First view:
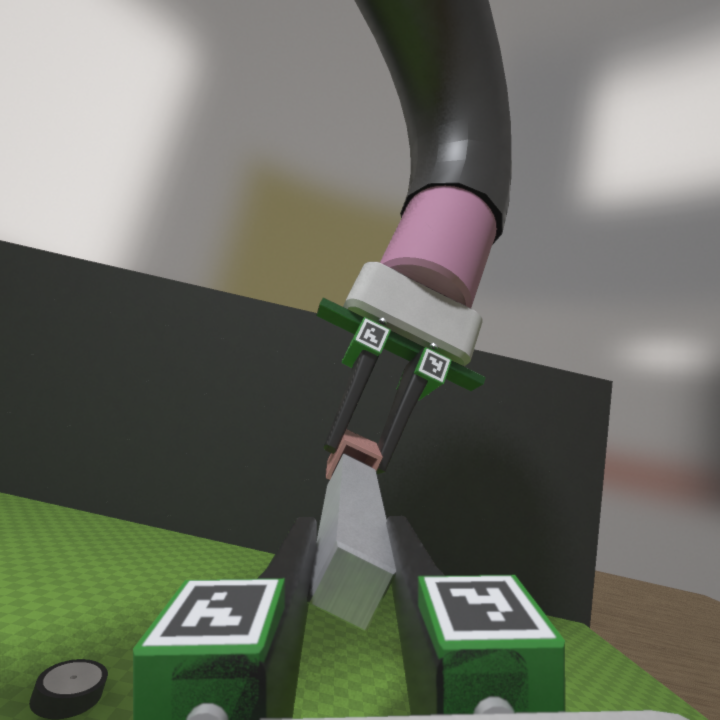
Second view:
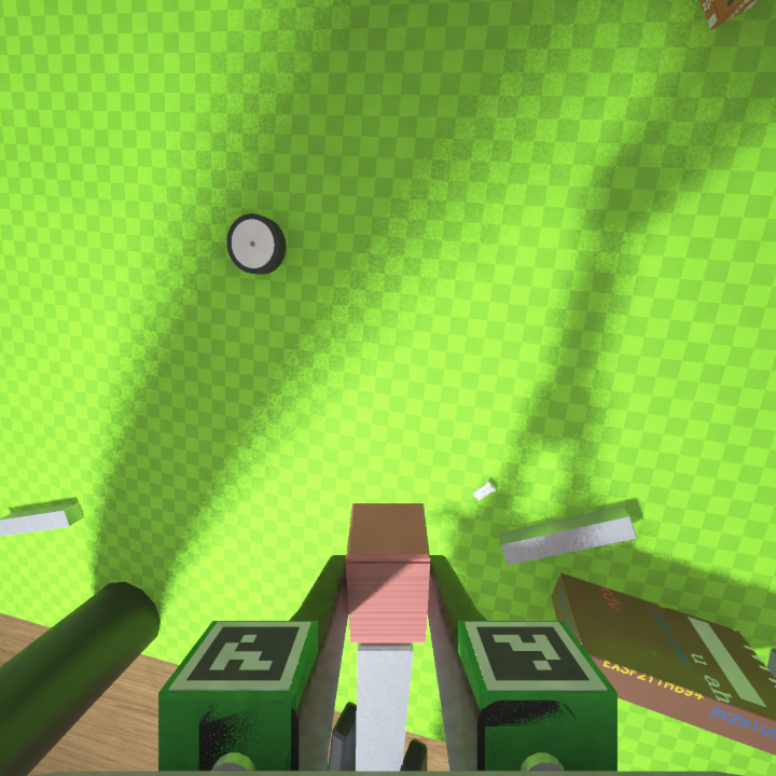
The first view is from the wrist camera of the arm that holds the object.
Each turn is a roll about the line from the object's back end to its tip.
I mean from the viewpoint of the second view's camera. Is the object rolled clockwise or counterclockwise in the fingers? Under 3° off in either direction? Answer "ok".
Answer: Counterclockwise

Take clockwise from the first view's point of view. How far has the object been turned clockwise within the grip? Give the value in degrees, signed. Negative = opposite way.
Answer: 27
